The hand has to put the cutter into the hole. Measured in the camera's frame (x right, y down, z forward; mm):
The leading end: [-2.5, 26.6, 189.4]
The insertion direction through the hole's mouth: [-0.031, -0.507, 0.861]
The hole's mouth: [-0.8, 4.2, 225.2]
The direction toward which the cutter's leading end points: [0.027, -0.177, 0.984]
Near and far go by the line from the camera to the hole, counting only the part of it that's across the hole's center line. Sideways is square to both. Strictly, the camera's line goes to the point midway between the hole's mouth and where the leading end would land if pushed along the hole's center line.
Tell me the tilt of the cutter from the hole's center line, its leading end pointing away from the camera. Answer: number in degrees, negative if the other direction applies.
20
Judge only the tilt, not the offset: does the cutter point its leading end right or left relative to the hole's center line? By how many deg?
3° right
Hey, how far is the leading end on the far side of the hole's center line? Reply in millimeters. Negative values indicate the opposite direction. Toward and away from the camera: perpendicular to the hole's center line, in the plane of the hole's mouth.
1
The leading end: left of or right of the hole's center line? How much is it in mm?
3 mm left
